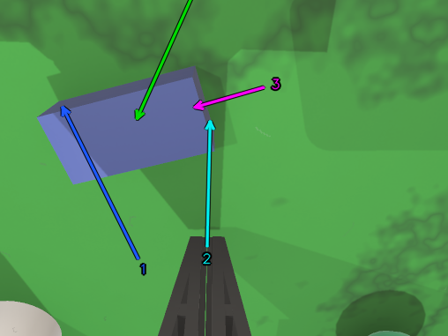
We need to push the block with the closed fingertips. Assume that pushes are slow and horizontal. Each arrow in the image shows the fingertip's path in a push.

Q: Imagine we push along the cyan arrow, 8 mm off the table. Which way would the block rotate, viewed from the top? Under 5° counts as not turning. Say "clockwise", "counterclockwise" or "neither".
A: counterclockwise
